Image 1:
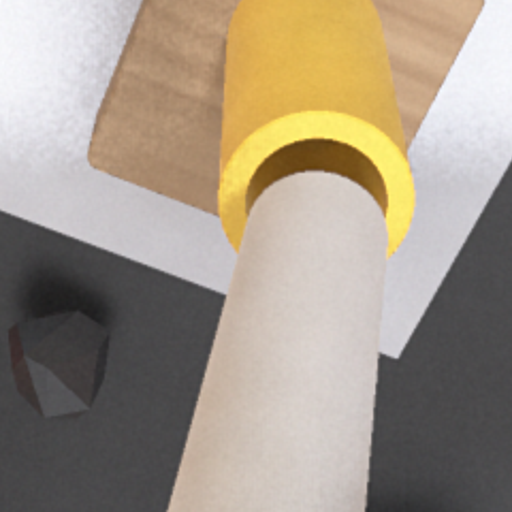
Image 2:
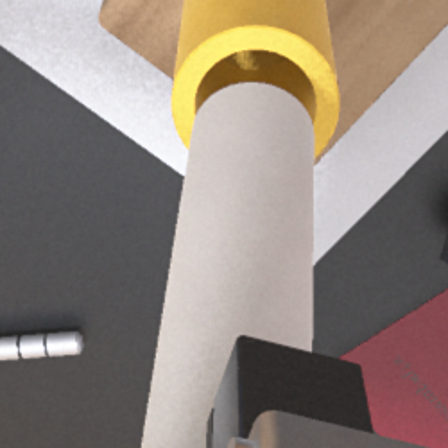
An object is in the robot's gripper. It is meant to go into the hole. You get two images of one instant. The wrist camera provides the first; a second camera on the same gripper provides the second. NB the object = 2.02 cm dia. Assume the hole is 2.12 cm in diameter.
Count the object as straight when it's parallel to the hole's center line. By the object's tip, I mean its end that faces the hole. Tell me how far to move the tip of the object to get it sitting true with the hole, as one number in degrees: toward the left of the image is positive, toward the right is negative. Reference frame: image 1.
6°

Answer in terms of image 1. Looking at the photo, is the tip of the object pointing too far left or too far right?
It's pointing too far right.
